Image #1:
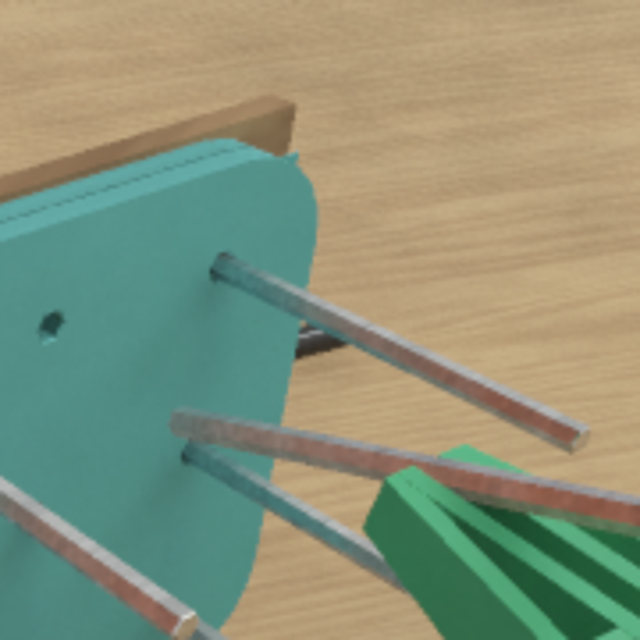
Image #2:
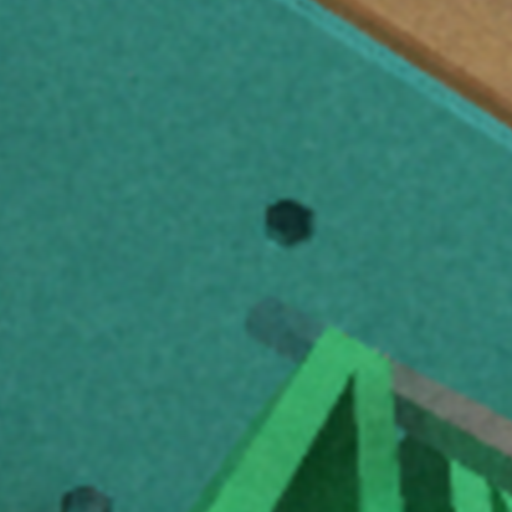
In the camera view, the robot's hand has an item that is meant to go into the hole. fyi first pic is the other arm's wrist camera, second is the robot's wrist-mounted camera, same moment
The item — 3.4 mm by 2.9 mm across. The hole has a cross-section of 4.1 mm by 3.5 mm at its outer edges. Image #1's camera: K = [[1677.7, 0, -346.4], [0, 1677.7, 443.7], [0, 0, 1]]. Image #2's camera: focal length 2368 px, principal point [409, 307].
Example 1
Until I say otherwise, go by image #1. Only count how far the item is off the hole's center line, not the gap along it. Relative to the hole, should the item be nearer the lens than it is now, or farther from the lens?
Farther
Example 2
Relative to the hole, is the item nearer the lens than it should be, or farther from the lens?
Nearer
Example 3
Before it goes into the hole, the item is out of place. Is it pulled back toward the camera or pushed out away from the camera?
Pulled back
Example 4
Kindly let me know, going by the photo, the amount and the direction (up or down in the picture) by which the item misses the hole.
Down, 1.9 mm
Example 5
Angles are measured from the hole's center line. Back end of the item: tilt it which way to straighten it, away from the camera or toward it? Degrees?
Away from the camera, 11°
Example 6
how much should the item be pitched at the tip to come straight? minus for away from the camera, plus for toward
+11°
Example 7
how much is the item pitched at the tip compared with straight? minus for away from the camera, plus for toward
-11°
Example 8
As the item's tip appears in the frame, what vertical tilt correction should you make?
Tip tilted up
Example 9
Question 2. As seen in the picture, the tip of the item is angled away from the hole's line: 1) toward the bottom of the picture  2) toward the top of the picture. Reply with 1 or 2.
1
